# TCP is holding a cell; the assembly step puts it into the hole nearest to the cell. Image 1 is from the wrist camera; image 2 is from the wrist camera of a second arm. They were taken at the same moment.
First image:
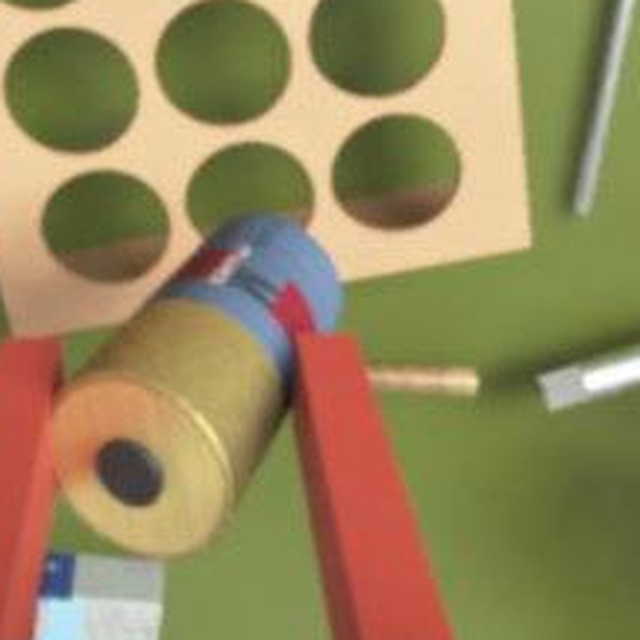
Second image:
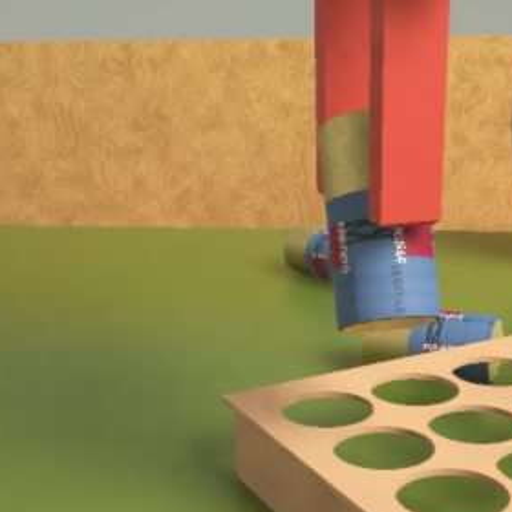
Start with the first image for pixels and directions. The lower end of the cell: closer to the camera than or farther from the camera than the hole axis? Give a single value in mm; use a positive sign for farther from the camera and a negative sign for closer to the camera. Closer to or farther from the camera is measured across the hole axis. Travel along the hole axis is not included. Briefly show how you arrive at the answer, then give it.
The first image: tip at [268, 284], hole at [250, 202]
The second image: tip at [389, 325], hole at [383, 447]
Let g be the gap along the axis, d the offset away from the first image's camera, and s the offset to the right in the first image
s ≈ 0.6 mm
In the first image it looks 14.2 mm out along the axis: 0.44 g + 0.9 d = 14.2
In the second image it looks 30.4 mm out along the axis: 0.91 g - 0.23 d - 0.36 s = 30.4
Solving: g = 33.5 mm, d = -0.6 mm
Answer: -0.6
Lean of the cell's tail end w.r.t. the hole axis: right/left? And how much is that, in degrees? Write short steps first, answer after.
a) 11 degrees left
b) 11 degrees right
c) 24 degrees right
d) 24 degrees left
Tip at [268, 284]
50 mm back along its center line: [131, 469]
If it were straight, that would be at [310, 509]
The difference has a component of 170.1 px left
At about 8.38 px/mm, that's 170.1 / 8.38 = 20.3 mm
Its tail end leans asin(20.3 / 50) = 24° that way, so its tip points right
Answer: d
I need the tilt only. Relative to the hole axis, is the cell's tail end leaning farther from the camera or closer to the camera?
closer
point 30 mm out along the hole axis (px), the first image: [263, 278]
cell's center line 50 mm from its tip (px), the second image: [369, 125]
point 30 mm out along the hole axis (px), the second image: [385, 338]
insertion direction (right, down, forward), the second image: [0.01, 0.91, 0.42]
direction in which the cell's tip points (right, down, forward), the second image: [0.10, 0.99, 0.00]
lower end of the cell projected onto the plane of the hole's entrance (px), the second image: [387, 447]
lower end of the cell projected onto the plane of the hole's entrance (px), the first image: [252, 198]
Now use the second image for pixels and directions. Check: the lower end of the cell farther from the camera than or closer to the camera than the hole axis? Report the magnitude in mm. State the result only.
closer, 0.1 mm
